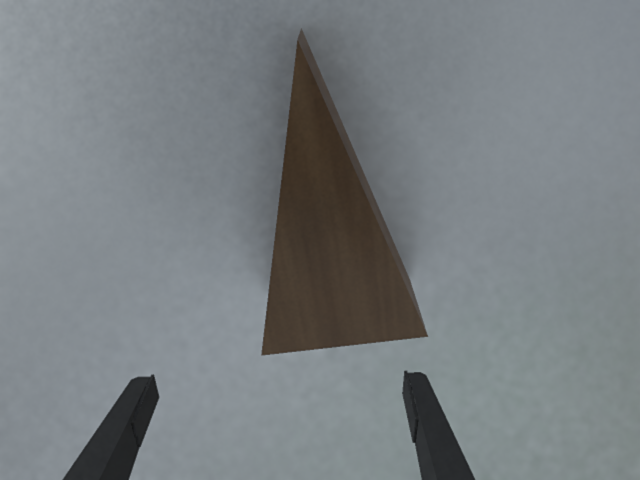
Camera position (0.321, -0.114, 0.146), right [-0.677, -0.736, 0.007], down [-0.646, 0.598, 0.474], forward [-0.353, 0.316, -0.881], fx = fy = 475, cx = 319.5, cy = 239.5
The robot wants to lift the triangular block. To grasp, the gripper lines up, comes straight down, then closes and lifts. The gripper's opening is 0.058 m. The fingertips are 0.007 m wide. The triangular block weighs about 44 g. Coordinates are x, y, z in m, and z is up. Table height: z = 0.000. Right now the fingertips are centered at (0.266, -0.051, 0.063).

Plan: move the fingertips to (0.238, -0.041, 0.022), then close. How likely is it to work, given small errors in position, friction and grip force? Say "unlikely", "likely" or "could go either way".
unlikely

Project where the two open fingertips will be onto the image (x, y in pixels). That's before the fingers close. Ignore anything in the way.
(239, 353) and (410, 351)

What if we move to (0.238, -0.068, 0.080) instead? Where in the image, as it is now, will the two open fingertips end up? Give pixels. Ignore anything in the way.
(287, 479) and (558, 474)

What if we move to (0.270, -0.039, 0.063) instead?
(112, 402) and (353, 398)

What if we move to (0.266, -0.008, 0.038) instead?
(94, 394) and (280, 392)

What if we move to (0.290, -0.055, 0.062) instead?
(82, 315) and (347, 311)

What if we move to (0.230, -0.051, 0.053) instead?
(269, 426) and (475, 423)
